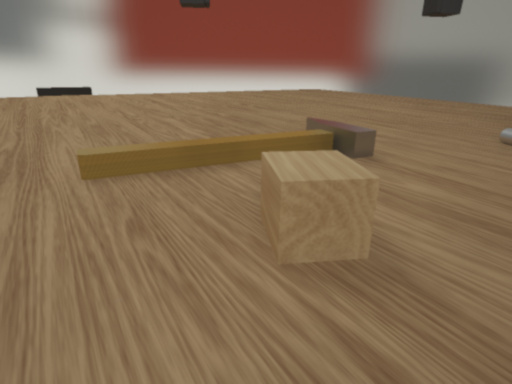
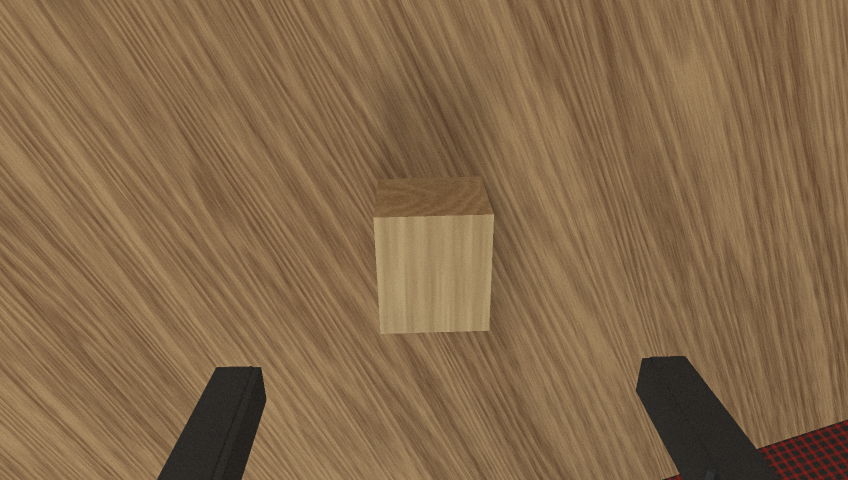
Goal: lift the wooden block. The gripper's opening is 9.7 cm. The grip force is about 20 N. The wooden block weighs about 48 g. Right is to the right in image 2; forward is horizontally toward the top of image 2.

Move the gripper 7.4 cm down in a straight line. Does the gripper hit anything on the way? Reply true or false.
false
